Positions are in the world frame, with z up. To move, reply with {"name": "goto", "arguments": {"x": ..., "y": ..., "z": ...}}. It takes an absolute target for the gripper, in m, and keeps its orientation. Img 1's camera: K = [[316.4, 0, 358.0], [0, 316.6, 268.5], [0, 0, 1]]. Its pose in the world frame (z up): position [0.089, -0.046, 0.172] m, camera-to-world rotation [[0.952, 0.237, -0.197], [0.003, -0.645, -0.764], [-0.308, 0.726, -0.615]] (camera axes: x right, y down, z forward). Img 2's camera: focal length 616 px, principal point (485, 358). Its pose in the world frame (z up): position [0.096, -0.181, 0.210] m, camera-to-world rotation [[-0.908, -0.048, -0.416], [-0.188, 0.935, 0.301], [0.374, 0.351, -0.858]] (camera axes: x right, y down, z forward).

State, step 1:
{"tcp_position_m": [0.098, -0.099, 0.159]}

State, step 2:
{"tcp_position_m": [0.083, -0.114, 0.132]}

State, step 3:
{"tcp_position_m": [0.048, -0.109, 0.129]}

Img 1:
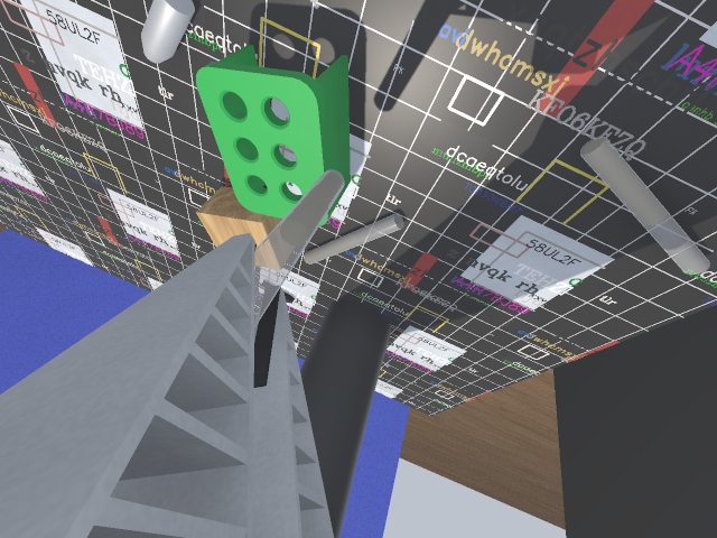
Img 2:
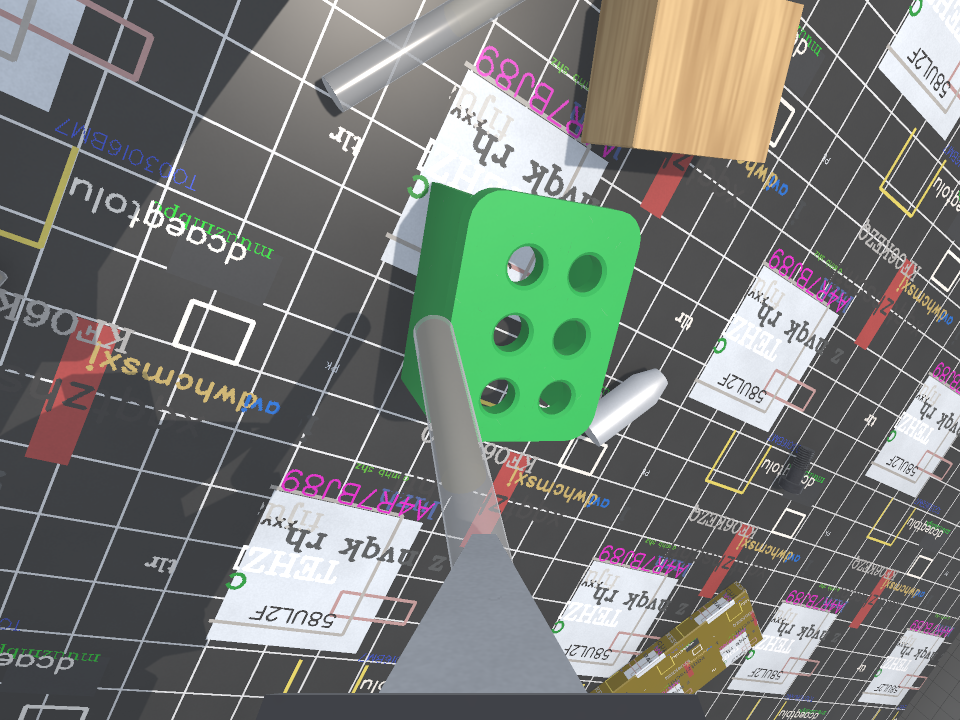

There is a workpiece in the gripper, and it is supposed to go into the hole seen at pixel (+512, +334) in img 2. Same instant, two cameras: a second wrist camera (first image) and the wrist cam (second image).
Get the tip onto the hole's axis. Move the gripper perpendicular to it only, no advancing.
{"name": "goto", "arguments": {"x": 0.018, "y": -0.107, "z": 0.129}}

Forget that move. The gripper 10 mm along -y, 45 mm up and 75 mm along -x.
{"name": "goto", "arguments": {"x": -0.027, "y": -0.119, "z": 0.174}}

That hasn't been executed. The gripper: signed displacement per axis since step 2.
[-0.035, 0.005, -0.003]
